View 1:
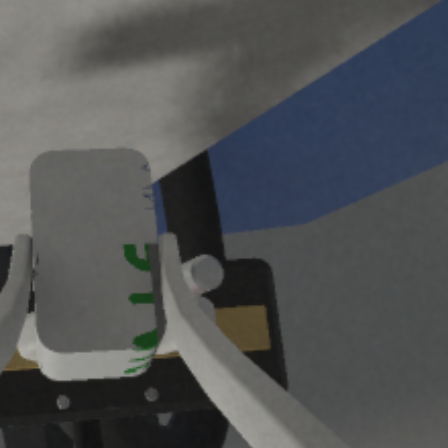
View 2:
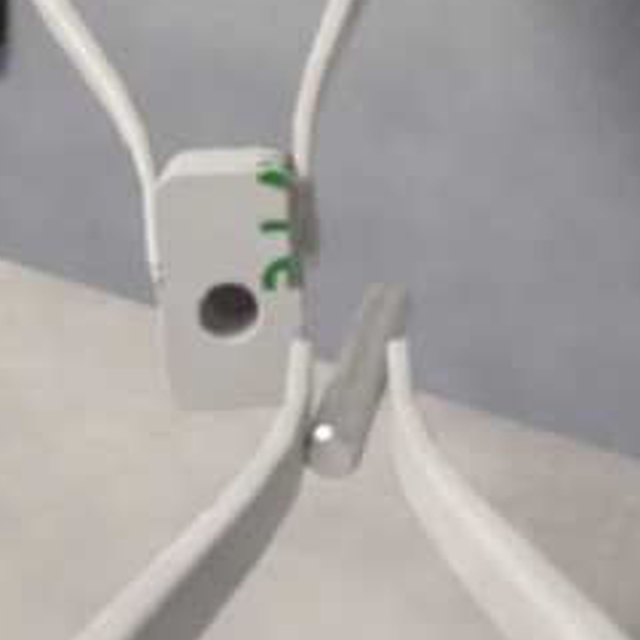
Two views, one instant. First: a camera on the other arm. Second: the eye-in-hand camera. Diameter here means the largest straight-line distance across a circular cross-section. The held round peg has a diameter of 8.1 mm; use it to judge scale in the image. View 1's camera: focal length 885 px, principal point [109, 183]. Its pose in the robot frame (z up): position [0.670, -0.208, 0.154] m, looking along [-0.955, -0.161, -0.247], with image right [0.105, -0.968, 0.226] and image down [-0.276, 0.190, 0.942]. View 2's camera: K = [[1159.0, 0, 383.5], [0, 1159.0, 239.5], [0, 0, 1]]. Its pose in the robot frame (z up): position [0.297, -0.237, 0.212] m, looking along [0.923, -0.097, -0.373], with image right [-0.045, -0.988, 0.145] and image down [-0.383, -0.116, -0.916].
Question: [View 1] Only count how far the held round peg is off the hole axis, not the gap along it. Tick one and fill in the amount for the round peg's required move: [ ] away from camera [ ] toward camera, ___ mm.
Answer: Toward camera, 9.1 mm
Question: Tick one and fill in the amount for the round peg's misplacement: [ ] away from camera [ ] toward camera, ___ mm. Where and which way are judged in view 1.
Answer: Away from camera, 9.1 mm
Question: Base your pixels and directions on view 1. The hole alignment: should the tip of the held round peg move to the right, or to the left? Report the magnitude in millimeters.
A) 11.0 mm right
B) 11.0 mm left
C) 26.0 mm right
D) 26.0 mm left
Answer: D
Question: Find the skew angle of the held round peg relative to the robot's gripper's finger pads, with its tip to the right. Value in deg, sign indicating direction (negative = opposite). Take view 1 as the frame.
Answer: +12
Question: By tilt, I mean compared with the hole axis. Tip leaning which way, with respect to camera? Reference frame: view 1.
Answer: Toward the camera.
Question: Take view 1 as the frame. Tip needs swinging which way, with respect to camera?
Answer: Away from the camera.
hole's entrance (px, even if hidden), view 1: [87, 268]
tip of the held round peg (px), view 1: [208, 271]
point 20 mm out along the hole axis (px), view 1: [83, 296]
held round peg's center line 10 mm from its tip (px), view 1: [190, 279]
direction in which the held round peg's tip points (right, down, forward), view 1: [0.32, -0.27, -0.91]
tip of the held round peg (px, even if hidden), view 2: [389, 299]
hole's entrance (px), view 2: [229, 312]
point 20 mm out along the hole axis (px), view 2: [221, 350]
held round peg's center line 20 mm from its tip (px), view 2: [368, 356]
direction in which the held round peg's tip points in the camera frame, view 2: [0.17, -0.39, 0.90]
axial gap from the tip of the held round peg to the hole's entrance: 2.0 mm
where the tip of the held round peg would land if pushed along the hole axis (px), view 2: [389, 296]
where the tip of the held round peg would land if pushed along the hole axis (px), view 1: [210, 268]
